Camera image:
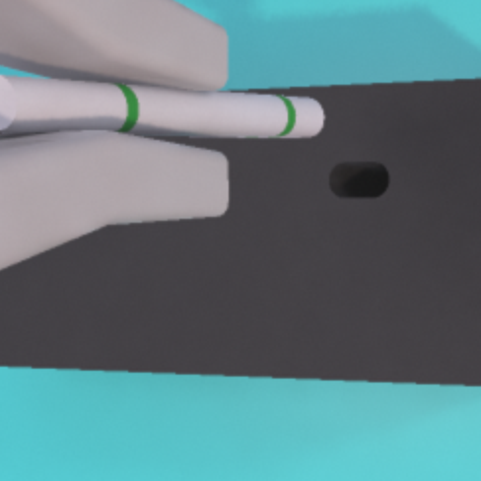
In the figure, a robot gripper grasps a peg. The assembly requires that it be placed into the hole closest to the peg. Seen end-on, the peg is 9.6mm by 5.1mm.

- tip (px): [293, 118]
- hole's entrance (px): [358, 180]
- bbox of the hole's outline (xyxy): [329, 161, 389, 198]
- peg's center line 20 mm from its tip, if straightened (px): [206, 94]
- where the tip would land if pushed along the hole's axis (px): [351, 134]
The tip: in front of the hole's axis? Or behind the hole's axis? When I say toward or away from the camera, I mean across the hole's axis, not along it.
behind
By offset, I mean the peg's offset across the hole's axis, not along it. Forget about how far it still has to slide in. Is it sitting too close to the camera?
No
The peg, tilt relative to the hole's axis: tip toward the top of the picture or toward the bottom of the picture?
up
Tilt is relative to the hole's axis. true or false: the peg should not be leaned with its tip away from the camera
false
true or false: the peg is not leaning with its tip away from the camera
true
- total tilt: 9 degrees
